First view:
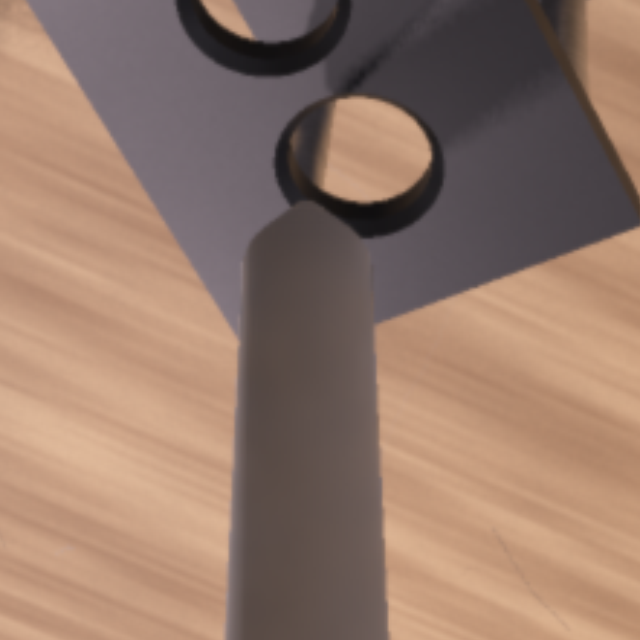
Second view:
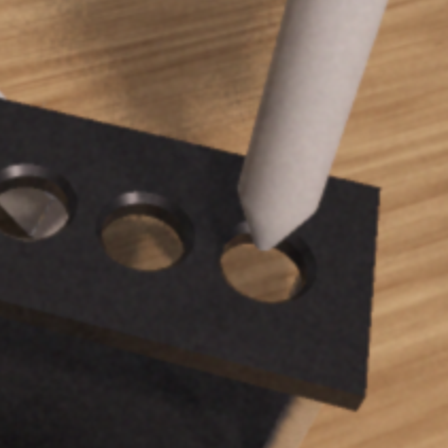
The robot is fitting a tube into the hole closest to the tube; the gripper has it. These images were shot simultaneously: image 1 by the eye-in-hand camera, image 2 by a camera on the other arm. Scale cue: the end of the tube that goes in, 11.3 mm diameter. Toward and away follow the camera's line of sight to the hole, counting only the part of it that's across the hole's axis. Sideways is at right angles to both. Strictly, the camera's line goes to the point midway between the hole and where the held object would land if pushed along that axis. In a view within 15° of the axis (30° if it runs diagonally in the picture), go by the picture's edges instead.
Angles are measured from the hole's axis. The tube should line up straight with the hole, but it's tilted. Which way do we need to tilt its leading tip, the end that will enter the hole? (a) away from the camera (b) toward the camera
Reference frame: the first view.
b

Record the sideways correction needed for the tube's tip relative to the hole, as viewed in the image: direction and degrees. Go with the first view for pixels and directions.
Right, 4.3°

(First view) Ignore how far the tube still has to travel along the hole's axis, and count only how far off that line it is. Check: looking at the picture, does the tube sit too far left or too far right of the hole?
Too far left

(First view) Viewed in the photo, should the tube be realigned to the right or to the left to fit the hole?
Right

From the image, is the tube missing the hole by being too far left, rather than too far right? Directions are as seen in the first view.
Yes
